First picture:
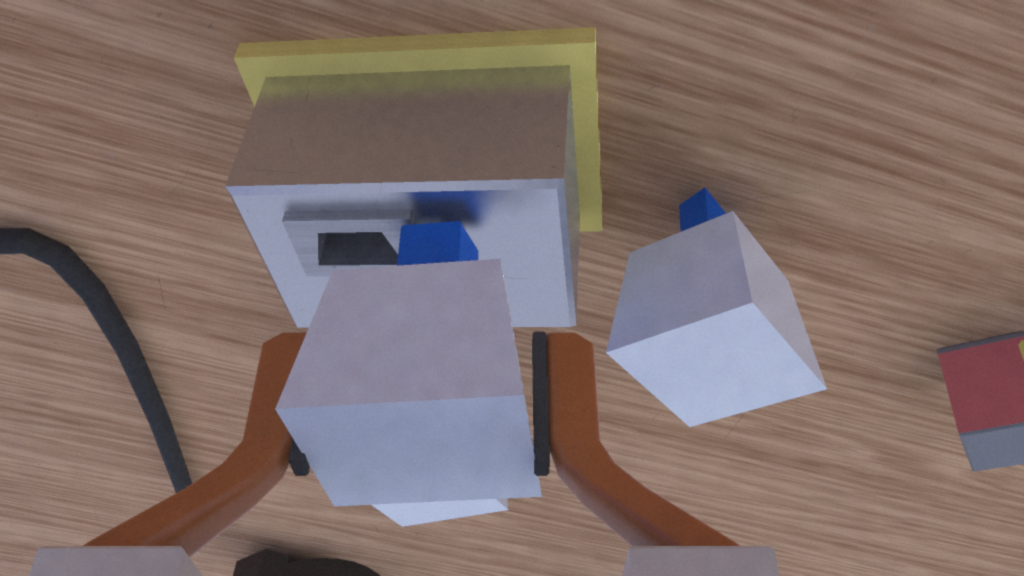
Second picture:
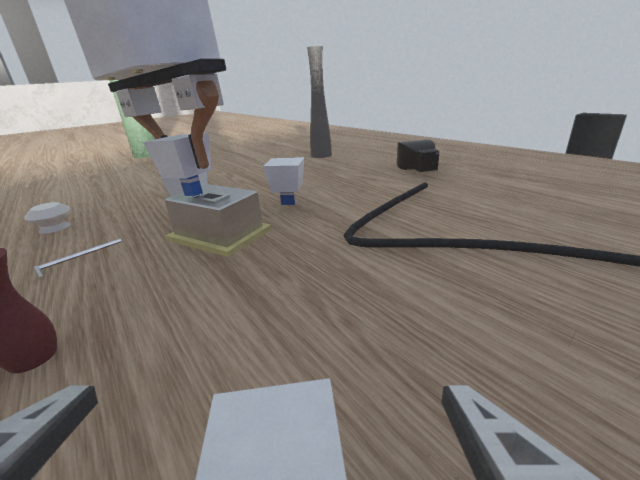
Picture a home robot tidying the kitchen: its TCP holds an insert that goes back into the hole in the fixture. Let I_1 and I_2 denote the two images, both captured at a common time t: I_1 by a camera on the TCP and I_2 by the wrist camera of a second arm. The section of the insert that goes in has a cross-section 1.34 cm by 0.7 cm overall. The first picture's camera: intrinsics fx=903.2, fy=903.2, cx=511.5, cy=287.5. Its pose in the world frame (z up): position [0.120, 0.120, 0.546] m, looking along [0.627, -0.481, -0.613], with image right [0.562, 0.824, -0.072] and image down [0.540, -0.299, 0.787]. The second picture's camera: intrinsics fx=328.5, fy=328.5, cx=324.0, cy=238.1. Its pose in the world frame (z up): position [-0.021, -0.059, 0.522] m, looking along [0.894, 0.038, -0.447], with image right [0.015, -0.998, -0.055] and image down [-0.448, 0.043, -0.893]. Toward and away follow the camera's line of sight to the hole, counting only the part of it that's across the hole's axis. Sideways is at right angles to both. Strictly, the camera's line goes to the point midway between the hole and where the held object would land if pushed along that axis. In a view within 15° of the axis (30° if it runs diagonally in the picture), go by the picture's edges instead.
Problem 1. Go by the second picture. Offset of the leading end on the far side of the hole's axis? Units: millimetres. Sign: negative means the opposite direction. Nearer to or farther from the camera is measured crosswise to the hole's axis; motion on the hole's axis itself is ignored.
8.9
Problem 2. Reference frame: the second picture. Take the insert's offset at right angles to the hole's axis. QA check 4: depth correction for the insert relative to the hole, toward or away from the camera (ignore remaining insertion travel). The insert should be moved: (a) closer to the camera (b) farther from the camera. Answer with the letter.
a
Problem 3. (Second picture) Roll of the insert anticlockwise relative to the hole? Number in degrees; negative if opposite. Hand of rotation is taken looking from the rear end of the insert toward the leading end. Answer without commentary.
0
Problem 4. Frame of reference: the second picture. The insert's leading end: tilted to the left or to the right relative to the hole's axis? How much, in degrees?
Right, 3 degrees
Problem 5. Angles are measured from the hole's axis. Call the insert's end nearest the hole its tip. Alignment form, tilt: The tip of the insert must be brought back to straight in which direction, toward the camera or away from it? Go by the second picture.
The tip must be brought back 3° away from the camera.
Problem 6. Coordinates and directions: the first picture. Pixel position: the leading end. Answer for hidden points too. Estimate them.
[434, 236]
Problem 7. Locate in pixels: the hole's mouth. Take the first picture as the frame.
[355, 249]
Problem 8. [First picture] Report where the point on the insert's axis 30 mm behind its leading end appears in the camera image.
[423, 395]
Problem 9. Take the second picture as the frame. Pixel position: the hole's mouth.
[211, 196]
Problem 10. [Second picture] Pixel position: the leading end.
[193, 194]
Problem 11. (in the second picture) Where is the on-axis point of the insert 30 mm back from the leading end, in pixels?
[180, 151]
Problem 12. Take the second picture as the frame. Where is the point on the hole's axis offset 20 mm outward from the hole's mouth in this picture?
[205, 167]
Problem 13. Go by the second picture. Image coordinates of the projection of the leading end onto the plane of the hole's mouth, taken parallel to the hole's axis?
[193, 195]
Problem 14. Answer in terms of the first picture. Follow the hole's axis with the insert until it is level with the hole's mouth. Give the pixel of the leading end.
[435, 234]
